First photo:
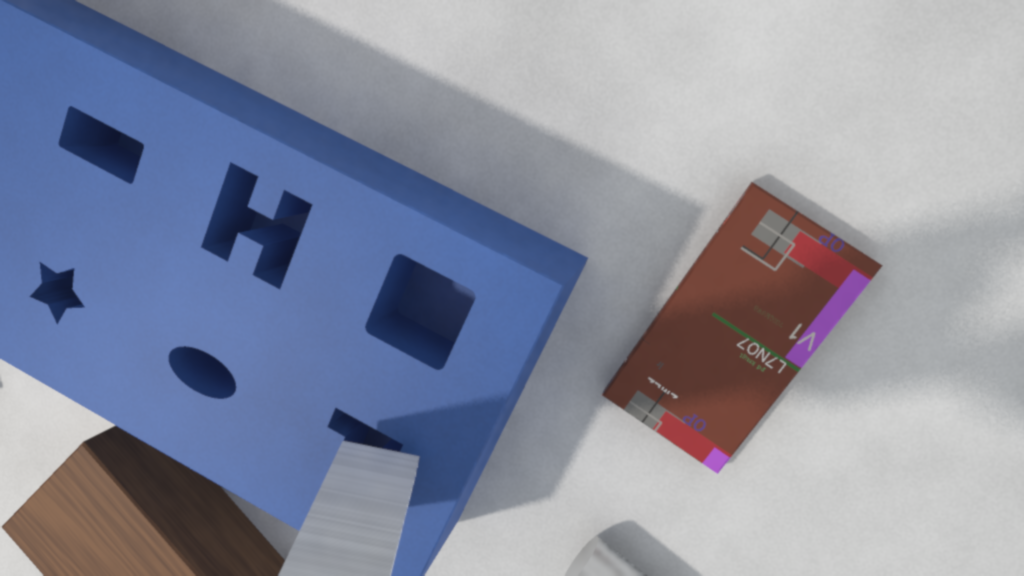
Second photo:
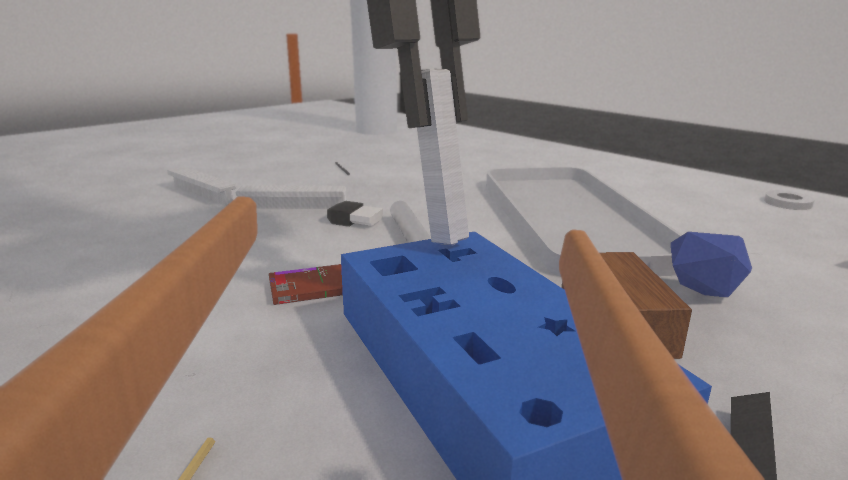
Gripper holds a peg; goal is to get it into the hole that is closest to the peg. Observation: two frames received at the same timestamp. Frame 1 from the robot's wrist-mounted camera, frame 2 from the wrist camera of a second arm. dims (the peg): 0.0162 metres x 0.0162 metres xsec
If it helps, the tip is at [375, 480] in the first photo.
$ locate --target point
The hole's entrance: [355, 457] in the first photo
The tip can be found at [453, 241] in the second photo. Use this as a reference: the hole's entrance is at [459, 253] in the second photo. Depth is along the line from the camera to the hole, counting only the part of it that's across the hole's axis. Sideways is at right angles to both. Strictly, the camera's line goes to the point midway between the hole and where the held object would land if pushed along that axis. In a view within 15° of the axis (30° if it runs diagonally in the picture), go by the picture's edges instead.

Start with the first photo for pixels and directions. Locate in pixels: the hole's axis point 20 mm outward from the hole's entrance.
[312, 498]

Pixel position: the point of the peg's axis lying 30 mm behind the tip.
[346, 563]

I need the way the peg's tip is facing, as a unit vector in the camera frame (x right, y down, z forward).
[0.00, -0.25, 0.97]

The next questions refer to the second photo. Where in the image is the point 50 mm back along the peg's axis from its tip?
[441, 145]

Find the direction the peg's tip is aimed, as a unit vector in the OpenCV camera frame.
[0.13, 0.97, 0.18]

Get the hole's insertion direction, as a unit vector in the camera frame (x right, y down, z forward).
[-0.01, 0.93, 0.37]

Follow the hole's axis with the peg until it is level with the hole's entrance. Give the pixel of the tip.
[453, 248]

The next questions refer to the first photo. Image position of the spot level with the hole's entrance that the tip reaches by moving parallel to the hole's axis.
[382, 473]

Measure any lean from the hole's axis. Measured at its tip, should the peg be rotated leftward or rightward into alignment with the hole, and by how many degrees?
Rightward, 12°

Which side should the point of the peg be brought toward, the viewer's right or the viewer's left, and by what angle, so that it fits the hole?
The viewer's right, 12°

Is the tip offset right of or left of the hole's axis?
Right

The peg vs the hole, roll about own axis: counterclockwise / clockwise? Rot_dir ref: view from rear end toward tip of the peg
Counterclockwise

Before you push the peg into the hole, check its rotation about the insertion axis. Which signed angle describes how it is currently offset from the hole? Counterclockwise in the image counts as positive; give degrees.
+12°

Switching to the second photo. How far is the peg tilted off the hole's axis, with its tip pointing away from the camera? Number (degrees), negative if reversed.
-10

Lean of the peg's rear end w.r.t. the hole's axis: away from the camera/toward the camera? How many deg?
Away, 10°

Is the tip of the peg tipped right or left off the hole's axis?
Right

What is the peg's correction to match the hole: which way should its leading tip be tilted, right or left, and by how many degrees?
Left, 9 degrees
